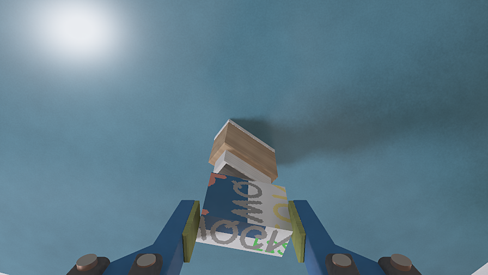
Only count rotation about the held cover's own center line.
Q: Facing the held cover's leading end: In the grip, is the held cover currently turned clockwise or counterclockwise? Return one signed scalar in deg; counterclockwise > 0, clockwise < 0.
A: 13
